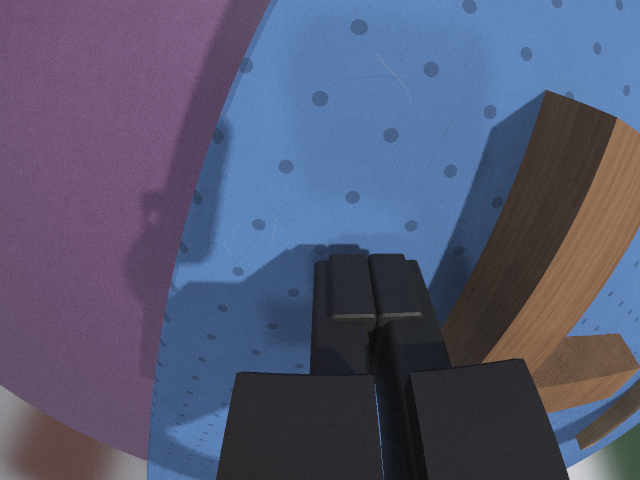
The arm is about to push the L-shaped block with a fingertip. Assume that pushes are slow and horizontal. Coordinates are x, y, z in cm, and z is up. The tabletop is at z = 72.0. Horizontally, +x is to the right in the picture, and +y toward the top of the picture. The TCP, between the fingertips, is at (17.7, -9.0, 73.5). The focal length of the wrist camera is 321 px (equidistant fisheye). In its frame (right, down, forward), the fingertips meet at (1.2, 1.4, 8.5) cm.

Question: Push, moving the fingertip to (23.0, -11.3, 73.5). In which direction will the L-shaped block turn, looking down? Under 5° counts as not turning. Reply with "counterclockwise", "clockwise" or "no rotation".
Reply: no rotation
